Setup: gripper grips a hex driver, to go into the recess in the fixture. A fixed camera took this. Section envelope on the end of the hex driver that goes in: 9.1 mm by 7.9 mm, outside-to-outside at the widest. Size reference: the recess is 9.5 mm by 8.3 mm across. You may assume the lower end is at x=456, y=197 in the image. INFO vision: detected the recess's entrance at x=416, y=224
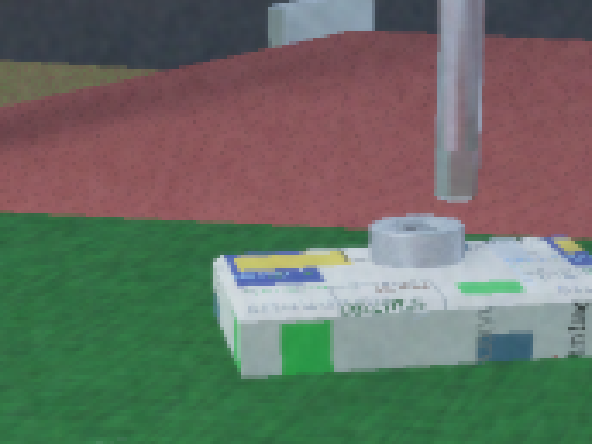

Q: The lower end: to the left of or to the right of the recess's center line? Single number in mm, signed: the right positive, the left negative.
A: +8.2

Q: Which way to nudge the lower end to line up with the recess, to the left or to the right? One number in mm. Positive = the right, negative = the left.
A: -8.2

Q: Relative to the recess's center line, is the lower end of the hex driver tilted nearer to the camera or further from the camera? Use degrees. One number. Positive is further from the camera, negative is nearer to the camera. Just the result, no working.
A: 0

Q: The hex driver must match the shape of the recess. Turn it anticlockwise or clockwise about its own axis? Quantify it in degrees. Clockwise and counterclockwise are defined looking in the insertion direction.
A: Unclear from this view: probably between 17 deg clockwise and 19 deg anticlockwise. I'd look again from closer, or from another side.

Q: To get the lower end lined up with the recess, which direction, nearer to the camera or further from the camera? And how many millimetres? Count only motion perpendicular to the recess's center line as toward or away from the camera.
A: Can't tell exactly from this view: probably between 4.0 mm further and 19.0 mm further. A closer look or another angle would help.
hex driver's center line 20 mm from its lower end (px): x=459, y=96
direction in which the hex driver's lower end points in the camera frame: [0.00, 0.91, 0.42]
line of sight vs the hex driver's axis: 79 deg
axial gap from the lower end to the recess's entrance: 8.9 mm
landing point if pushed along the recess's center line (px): x=455, y=241
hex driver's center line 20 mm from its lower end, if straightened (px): x=457, y=97
